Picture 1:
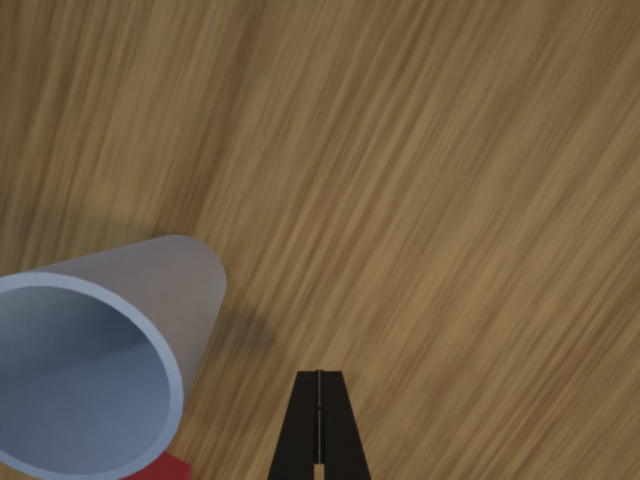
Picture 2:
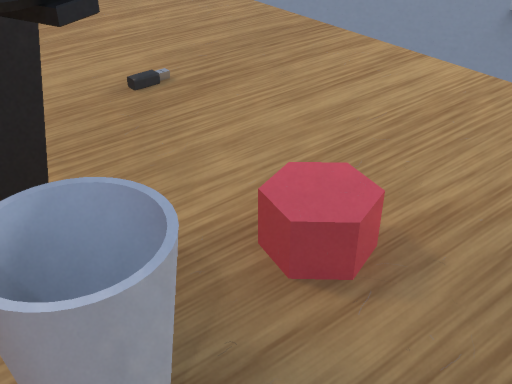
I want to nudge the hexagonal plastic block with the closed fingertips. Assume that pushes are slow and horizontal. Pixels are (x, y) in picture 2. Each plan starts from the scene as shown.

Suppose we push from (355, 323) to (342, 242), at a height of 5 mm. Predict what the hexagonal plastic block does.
It slides, and turns counterclockwise by about 30° (seen from above).

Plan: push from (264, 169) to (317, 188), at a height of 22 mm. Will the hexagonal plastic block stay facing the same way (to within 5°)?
No.

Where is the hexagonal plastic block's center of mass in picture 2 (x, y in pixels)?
(319, 218)
